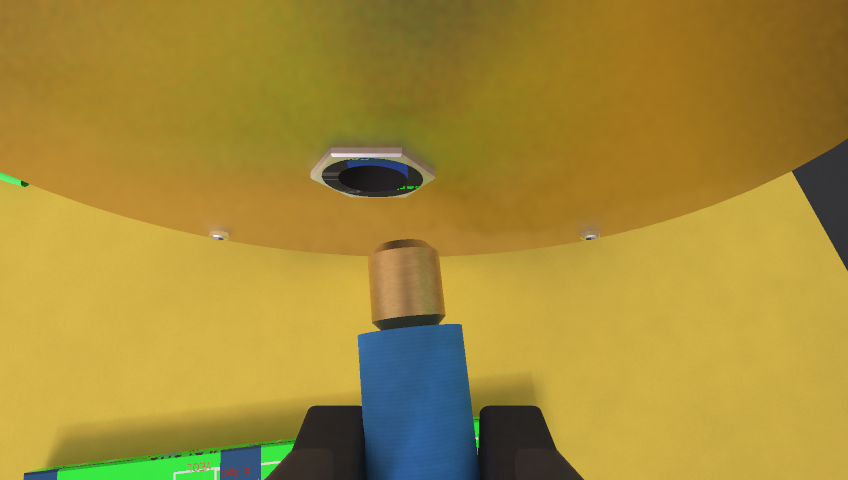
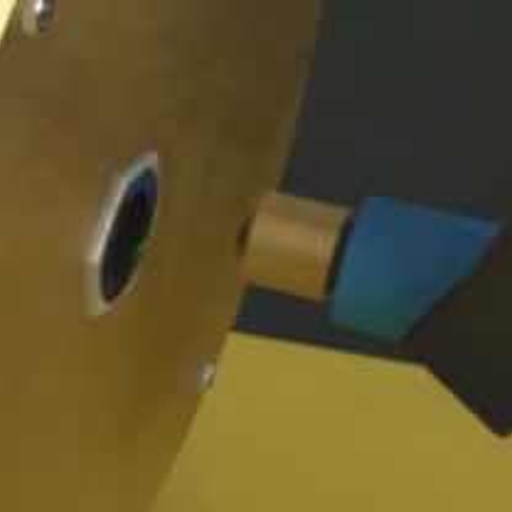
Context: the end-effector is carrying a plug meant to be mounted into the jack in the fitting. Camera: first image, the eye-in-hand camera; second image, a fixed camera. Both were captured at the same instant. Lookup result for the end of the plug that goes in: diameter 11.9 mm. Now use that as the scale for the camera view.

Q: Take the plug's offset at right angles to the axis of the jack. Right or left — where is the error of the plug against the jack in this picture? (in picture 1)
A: Right
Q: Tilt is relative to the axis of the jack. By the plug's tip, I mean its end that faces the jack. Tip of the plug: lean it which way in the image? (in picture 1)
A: Right
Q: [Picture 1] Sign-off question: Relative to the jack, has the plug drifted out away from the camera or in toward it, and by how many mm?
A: In toward the camera, 3.0 mm
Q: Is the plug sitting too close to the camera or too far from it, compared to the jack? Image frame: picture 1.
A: Too close
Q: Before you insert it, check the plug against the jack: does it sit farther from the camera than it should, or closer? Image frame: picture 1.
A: Closer
